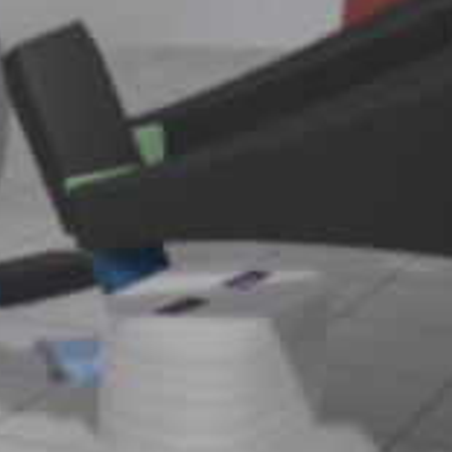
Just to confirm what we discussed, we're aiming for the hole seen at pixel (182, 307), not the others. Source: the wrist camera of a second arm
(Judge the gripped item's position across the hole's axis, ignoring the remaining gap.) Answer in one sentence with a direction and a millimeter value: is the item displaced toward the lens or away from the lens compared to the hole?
It is displaced 13 mm toward the lens.
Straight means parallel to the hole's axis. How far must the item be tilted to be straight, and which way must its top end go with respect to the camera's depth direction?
15 degrees, top end toward the camera
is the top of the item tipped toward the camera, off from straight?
no
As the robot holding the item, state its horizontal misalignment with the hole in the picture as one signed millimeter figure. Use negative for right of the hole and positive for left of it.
+8 mm
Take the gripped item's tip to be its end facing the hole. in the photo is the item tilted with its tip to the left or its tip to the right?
right
